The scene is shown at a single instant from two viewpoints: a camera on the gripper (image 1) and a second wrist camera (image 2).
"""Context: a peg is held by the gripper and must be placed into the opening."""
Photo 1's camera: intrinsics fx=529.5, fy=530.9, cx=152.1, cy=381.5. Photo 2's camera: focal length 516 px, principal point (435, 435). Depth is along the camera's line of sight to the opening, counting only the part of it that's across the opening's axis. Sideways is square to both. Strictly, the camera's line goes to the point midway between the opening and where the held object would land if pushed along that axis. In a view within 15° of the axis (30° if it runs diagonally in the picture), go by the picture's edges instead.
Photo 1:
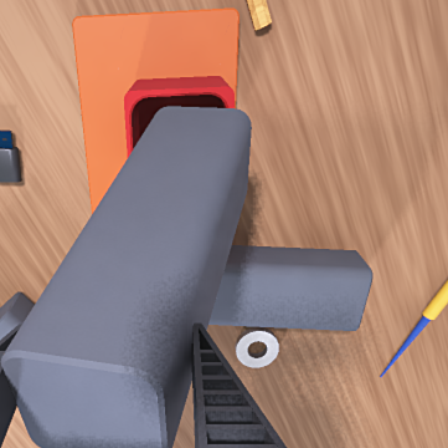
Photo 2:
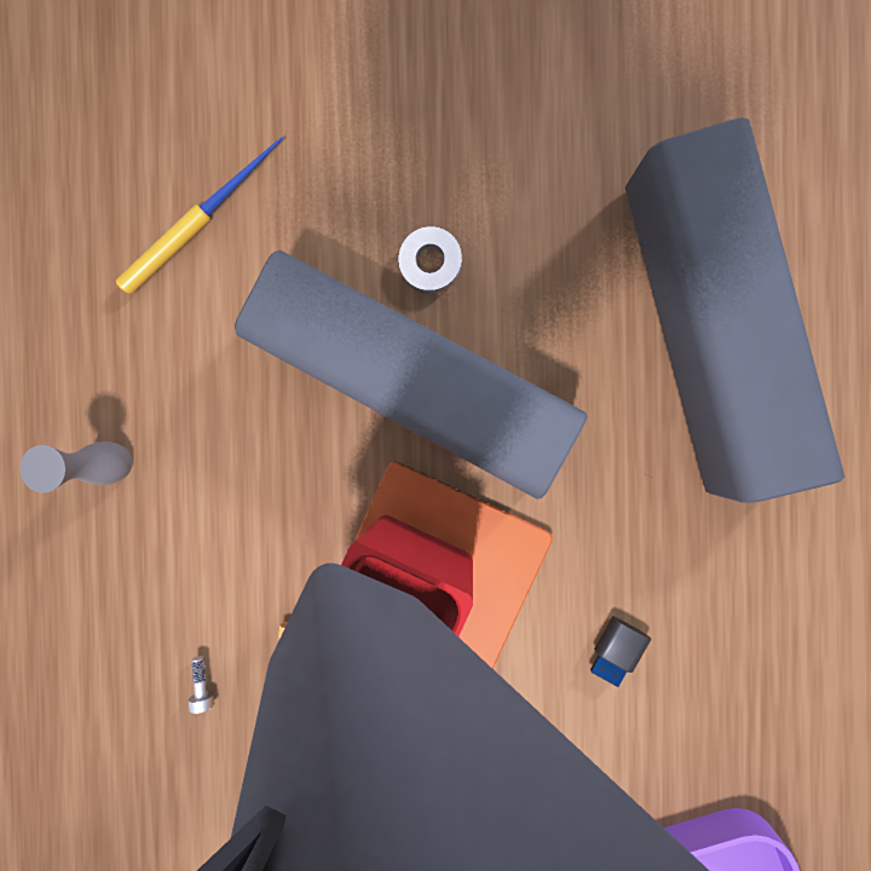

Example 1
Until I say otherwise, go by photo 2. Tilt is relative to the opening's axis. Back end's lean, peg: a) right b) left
a
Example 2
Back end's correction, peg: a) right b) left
b
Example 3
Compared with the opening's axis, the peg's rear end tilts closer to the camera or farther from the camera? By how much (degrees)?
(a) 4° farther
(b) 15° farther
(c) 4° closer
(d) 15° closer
d
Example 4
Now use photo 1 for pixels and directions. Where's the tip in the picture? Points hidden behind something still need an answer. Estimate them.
(202, 156)
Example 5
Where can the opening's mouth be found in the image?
(179, 148)
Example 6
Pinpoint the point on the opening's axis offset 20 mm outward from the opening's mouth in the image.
(179, 157)
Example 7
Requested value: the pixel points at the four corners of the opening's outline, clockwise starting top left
(130, 98), (228, 93), (224, 195), (135, 198)
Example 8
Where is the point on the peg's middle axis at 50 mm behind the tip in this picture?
(175, 217)
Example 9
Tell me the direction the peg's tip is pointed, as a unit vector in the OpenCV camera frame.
[0.26, -0.72, 0.64]
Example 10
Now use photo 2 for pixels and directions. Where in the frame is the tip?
(349, 640)
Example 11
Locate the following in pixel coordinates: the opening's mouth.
(386, 629)
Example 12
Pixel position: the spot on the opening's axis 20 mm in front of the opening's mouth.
(375, 654)
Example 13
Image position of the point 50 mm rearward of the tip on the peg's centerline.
(367, 700)
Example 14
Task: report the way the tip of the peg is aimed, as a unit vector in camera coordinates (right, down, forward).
[-0.24, 0.11, 0.96]
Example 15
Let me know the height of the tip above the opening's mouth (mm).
19.4 mm
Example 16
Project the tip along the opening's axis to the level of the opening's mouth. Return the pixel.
(362, 618)
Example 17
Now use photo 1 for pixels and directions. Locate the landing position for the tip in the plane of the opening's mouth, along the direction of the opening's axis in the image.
(200, 148)
